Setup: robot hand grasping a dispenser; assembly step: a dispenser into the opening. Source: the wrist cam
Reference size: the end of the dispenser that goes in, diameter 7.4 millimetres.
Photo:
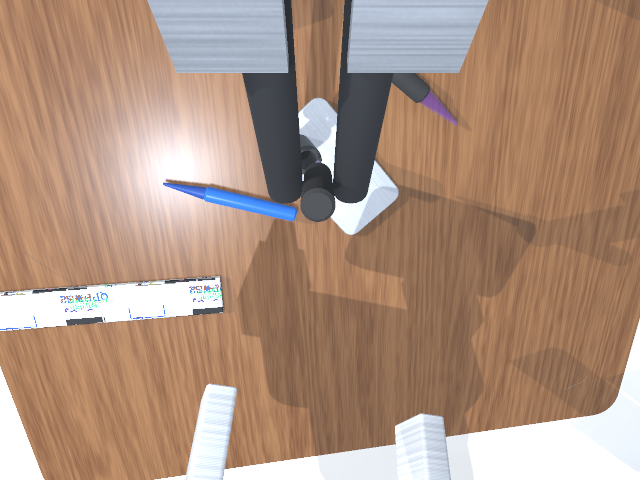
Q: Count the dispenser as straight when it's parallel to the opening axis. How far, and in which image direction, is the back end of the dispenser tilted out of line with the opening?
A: 8° to the left

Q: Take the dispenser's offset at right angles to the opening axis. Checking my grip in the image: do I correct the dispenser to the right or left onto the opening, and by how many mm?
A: Left, 3.6 mm

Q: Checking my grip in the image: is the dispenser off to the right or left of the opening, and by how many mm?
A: Right, 3.6 mm
